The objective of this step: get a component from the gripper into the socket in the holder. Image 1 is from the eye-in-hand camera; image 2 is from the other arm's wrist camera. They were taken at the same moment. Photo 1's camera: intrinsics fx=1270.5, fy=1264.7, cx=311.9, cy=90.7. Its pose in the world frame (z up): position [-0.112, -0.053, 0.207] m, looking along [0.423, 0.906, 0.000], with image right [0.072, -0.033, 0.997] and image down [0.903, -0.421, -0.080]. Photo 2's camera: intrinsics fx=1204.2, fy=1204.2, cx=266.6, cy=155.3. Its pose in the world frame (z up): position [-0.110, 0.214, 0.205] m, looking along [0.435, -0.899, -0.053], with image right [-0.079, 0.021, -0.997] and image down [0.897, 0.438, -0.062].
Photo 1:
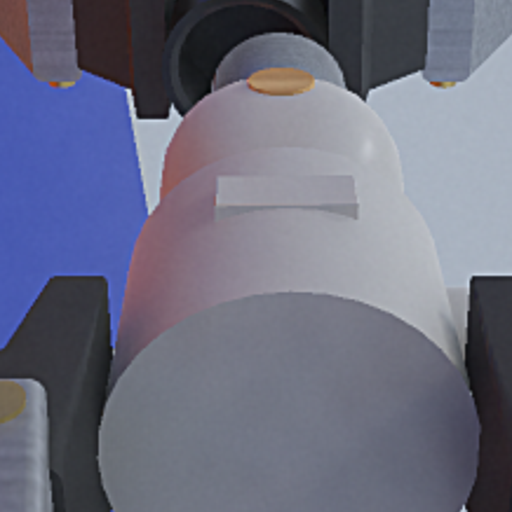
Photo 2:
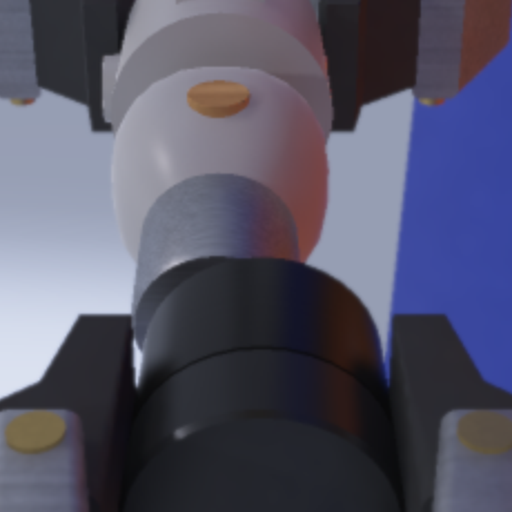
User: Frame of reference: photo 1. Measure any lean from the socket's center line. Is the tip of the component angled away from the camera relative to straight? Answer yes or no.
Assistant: yes
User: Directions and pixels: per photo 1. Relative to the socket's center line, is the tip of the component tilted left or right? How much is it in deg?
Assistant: left, 1 degree
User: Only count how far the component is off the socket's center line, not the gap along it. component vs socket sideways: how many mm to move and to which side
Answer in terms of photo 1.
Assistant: 5 mm, left
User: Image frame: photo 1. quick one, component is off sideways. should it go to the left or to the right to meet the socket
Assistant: to the left
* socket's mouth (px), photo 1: (245,70)
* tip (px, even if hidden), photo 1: (278,93)
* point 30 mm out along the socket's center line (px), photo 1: (237,170)
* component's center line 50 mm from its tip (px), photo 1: (284,283)
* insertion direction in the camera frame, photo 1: [-0.01, -0.42, 0.91]
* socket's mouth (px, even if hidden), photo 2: (262,360)
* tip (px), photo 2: (217,326)
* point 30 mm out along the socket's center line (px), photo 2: (263,216)
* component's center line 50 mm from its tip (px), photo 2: (221,118)
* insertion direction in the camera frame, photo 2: [0.00, 0.44, -0.90]
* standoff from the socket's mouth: 7 mm
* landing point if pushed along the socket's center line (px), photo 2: (215,363)
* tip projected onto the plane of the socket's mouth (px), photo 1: (279,73)
